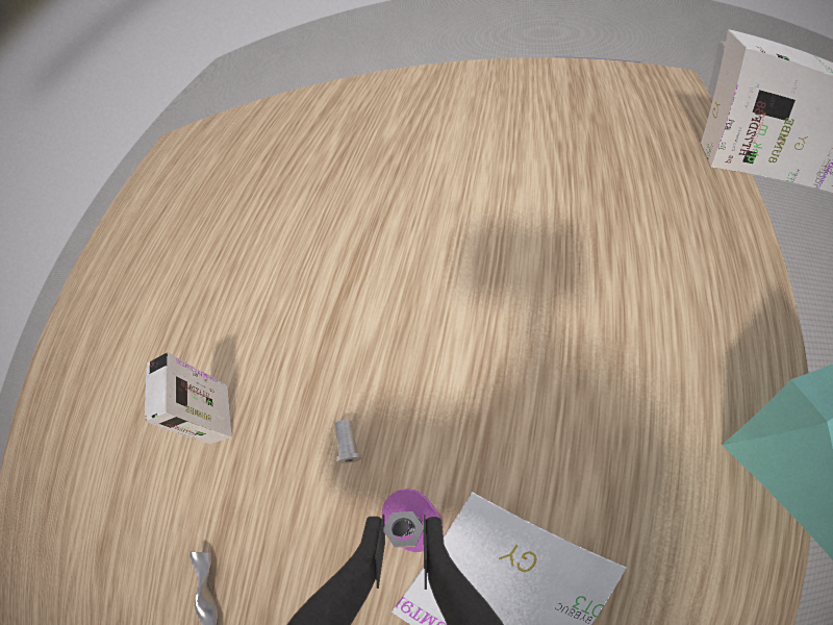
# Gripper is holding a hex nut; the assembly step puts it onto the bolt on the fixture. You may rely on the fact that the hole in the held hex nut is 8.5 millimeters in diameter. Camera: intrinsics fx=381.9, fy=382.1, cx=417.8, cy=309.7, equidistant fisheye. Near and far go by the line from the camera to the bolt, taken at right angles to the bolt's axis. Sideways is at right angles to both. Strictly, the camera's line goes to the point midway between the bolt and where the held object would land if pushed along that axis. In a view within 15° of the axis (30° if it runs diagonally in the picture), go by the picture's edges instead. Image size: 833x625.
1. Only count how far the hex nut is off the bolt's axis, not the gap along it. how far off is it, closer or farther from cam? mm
closer, 2 mm
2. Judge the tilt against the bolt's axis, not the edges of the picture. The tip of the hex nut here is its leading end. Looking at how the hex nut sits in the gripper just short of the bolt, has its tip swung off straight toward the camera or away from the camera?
Its tip has swung 16° away from the camera.
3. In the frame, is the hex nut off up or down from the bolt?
down
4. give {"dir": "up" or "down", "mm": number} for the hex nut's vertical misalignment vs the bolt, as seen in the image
{"dir": "down", "mm": 2}
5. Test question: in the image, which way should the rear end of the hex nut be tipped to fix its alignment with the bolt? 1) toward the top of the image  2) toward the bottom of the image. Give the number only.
2
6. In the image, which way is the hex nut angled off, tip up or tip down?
Tip down
